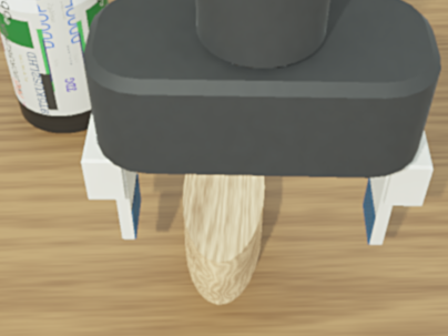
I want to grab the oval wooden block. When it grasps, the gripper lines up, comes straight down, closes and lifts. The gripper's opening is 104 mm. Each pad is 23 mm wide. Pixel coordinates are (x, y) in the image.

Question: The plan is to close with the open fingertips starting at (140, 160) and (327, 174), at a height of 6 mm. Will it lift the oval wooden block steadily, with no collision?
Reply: Yes
